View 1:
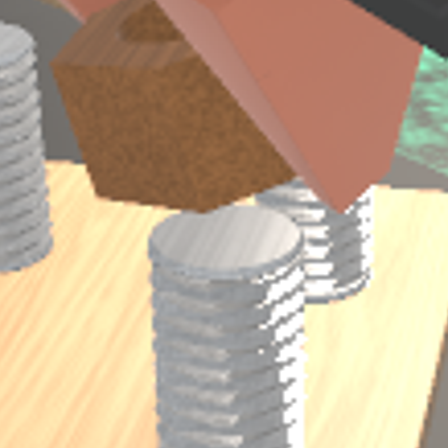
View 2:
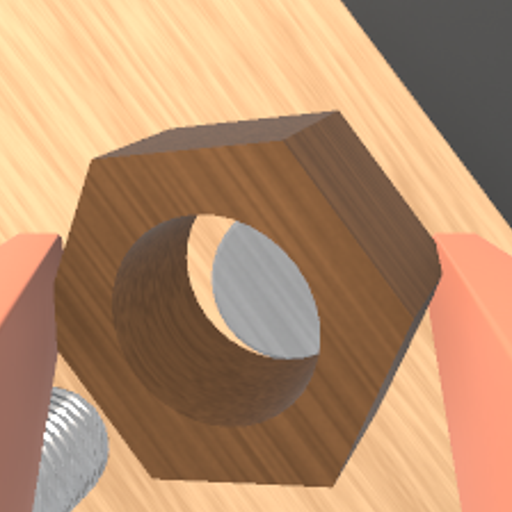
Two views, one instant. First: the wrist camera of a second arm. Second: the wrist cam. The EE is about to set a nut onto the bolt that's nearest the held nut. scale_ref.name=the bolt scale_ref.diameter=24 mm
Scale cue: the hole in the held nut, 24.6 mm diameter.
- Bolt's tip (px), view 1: (225, 234)
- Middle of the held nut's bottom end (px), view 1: (241, 145)
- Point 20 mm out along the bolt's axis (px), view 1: (222, 103)
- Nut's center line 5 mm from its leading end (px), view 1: (232, 112)
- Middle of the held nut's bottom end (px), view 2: (275, 268)
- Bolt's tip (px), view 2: (291, 281)
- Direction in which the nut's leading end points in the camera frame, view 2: [0.37, -0.28, 0.89]
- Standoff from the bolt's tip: 12.8 mm
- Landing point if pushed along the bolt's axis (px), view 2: (289, 256)
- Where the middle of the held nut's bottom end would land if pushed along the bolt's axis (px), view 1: (242, 227)
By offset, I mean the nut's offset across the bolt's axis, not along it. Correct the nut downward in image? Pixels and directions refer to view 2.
Yes
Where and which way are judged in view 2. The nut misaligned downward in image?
No
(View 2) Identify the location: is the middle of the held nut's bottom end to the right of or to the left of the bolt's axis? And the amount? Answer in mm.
Left, 0.2 mm
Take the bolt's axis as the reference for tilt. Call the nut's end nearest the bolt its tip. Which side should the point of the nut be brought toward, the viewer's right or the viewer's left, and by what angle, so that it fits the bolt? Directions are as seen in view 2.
The viewer's left, 11°
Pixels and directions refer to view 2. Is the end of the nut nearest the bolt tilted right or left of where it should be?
right
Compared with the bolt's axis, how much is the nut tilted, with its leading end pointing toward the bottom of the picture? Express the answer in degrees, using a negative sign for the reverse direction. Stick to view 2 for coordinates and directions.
-10
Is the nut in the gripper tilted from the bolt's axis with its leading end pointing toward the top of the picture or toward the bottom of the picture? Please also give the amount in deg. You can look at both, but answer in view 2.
Up, 10°
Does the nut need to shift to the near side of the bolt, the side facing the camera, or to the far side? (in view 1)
near
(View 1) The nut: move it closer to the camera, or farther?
Closer
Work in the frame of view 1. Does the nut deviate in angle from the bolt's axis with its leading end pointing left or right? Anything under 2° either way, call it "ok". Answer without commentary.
Right
